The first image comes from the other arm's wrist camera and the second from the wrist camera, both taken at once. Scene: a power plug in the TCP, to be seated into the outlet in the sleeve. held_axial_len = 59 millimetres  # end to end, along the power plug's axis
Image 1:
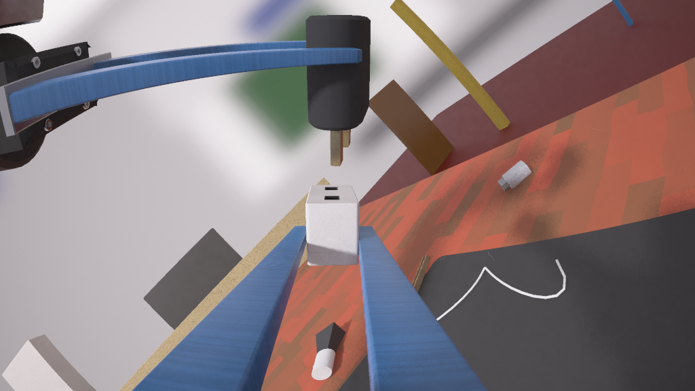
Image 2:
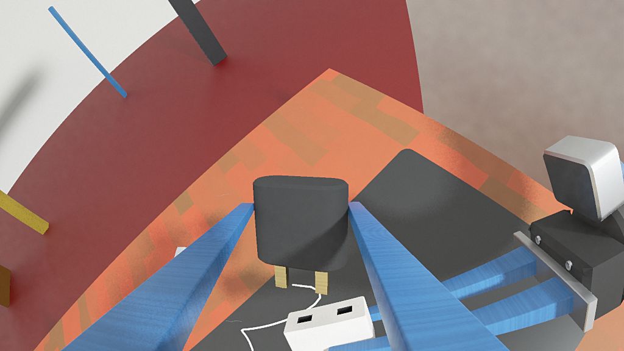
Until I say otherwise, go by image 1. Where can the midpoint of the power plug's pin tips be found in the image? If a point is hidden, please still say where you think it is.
[341, 153]
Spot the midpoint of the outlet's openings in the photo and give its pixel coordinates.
[331, 192]
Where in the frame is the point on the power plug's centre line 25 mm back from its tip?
[341, 97]
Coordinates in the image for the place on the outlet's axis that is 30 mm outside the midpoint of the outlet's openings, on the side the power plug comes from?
[331, 121]
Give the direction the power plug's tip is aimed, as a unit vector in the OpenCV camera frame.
[0.00, 0.88, 0.48]
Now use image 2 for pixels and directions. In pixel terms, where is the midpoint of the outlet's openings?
[324, 314]
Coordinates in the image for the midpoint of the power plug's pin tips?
[302, 289]
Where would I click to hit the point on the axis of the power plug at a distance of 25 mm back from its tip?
[300, 246]
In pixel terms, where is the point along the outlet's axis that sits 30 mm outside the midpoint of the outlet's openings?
[306, 267]
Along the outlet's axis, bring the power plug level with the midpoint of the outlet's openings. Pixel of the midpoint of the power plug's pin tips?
[311, 313]
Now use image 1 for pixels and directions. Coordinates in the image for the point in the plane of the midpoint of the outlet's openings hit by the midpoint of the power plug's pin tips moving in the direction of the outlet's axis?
[341, 189]
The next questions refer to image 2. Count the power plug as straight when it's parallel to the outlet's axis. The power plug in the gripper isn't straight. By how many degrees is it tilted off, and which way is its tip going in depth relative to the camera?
6.0°, tip away from the camera
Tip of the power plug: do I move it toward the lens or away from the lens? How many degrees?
Toward the lens, 6.0°
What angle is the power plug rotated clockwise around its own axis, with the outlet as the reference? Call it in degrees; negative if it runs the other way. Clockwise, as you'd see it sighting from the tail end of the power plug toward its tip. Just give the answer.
12.1
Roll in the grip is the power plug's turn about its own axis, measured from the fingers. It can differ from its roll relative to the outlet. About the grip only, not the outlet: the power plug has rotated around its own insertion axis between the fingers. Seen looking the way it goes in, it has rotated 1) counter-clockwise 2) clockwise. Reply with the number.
2
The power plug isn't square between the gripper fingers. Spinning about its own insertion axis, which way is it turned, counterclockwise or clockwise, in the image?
clockwise
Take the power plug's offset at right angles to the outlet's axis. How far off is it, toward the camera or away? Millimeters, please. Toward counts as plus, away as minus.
-6.5 mm
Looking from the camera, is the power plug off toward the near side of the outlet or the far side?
Far side
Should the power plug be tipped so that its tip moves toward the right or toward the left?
Its tip should move toward the right.
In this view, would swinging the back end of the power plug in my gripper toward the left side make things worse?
No
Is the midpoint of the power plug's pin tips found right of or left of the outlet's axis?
Left
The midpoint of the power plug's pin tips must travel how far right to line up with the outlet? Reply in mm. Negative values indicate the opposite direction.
6.0
